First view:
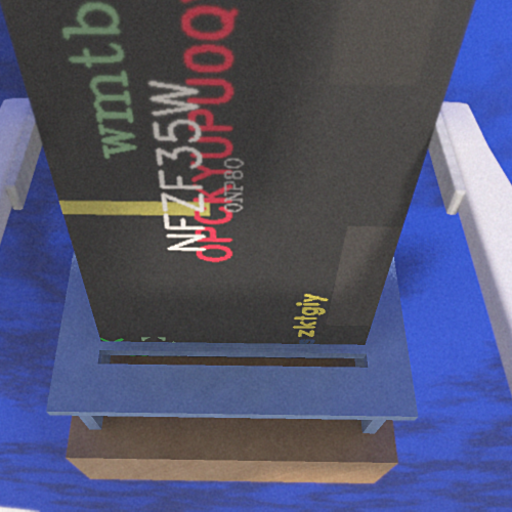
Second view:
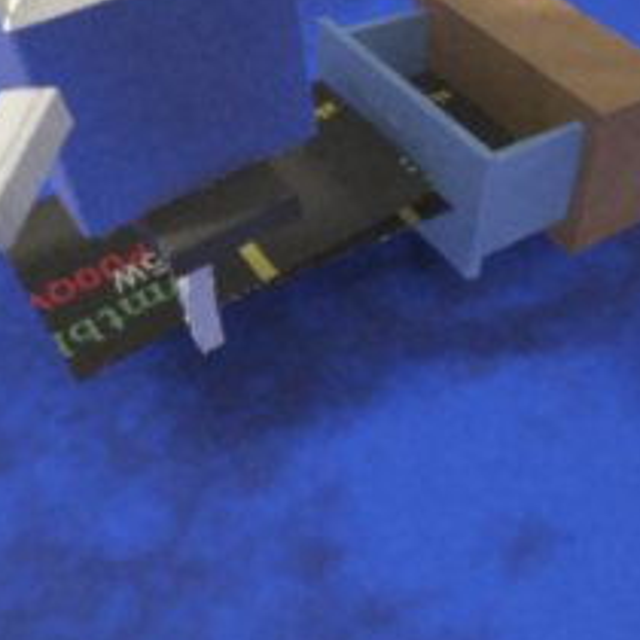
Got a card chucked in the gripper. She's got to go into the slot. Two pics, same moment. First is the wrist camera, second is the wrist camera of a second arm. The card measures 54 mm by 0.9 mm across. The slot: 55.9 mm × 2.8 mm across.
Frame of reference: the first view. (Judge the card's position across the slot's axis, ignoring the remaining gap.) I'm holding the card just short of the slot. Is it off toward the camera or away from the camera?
It's off away from the camera.
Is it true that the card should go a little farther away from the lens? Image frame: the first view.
No
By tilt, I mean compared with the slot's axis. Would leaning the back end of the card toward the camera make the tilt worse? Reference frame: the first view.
No
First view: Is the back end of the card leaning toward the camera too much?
No
